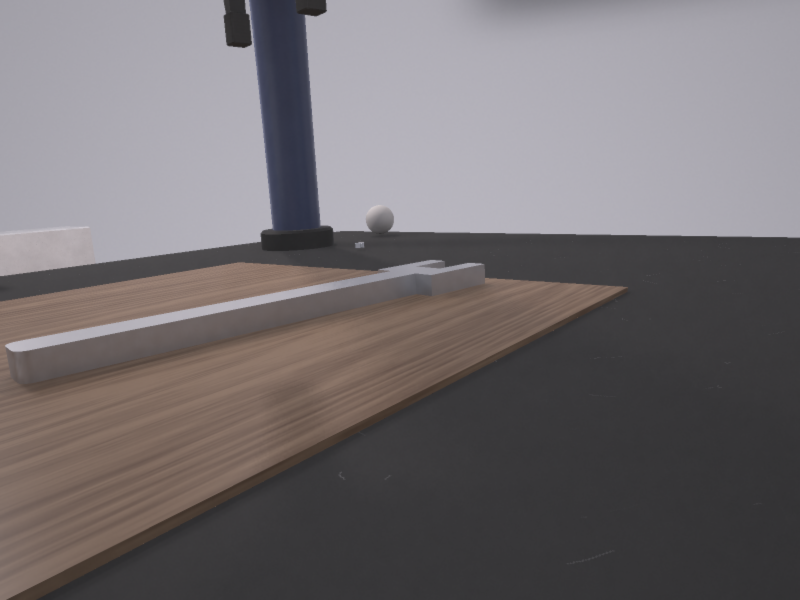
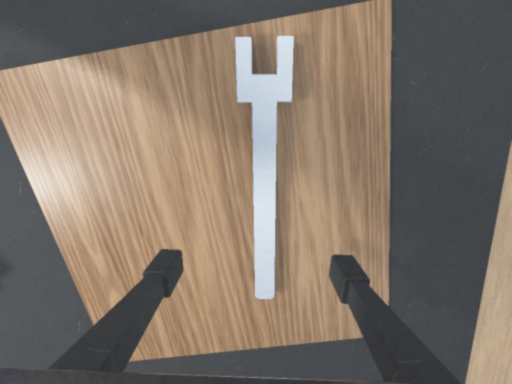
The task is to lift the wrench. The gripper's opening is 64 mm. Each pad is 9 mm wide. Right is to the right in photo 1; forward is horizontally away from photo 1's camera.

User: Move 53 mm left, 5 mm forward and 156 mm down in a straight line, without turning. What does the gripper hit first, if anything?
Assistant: The wrench
